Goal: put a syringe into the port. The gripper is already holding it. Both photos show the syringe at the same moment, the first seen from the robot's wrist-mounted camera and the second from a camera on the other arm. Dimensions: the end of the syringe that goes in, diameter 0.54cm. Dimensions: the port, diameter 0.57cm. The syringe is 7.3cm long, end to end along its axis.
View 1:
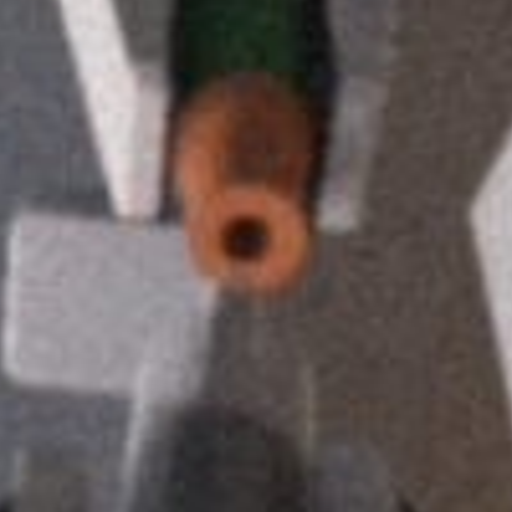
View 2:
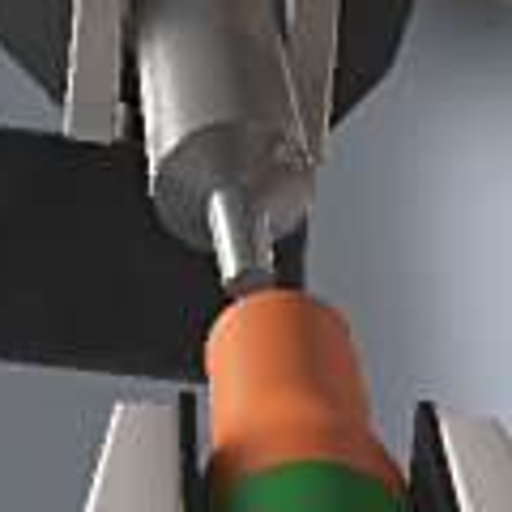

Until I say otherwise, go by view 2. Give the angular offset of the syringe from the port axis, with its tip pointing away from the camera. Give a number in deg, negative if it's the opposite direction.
7
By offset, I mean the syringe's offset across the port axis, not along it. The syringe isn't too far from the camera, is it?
Yes, it is.
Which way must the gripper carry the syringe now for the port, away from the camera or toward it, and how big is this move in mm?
Toward the camera, 1.6 mm.
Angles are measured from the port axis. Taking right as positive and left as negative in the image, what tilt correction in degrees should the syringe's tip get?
-2°
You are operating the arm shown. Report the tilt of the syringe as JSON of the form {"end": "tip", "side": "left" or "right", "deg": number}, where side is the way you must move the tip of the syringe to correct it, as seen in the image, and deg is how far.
{"end": "tip", "side": "left", "deg": 2}
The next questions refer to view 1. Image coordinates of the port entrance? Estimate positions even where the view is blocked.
(245, 239)
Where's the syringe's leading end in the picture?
(234, 285)
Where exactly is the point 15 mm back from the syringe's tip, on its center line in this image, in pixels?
(224, 392)
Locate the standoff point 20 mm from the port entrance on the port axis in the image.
(249, 353)
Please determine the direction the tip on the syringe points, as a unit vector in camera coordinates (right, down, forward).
[0.11, -0.74, 0.66]
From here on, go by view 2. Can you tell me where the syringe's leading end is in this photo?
(250, 286)
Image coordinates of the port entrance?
(281, 354)
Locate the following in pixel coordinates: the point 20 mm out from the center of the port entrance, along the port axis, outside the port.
(262, 216)
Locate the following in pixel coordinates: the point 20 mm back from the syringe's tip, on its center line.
(226, 146)
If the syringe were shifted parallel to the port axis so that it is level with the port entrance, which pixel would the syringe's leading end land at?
(260, 373)
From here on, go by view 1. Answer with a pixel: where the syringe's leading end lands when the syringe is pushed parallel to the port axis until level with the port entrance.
(232, 222)
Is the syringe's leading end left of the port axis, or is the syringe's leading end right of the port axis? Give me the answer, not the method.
Left
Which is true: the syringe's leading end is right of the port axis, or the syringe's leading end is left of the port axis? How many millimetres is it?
1.3 mm left
